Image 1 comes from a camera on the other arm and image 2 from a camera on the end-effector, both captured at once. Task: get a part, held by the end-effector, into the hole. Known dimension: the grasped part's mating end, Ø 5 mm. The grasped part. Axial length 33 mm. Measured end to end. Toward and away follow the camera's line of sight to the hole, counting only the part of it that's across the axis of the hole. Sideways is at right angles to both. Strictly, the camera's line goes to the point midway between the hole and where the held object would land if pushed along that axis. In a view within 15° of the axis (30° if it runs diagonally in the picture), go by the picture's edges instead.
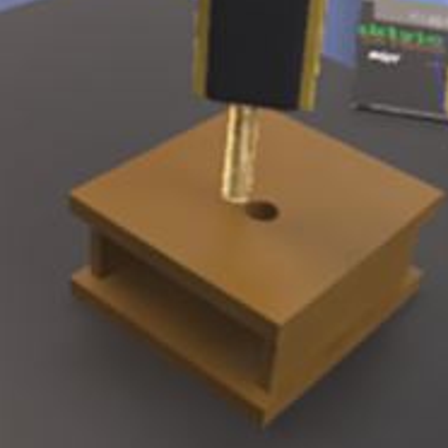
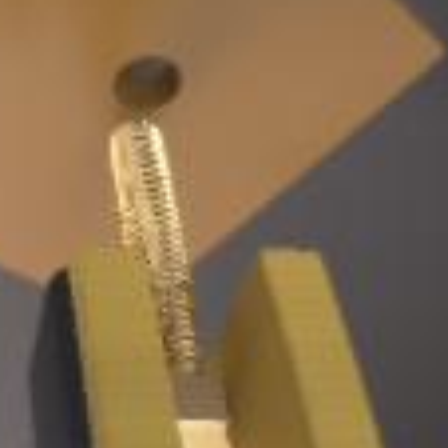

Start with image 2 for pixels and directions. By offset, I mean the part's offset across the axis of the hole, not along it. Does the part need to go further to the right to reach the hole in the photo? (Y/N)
Y

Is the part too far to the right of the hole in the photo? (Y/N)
N

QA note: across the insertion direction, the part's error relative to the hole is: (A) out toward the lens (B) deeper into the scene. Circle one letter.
B

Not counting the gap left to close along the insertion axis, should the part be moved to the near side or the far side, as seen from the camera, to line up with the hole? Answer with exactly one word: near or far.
near

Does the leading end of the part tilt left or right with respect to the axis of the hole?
Right
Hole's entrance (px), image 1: [261, 210]
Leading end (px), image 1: [236, 195]
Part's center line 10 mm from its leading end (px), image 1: [241, 147]
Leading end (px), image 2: [135, 138]
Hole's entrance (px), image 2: [147, 83]
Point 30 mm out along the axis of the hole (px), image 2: [223, 353]
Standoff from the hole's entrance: 2.0 mm
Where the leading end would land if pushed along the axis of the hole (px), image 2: [131, 124]
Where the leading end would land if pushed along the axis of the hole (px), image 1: [235, 204]

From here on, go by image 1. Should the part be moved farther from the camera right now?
No

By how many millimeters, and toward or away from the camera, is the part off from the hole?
1.0 mm away from the camera.
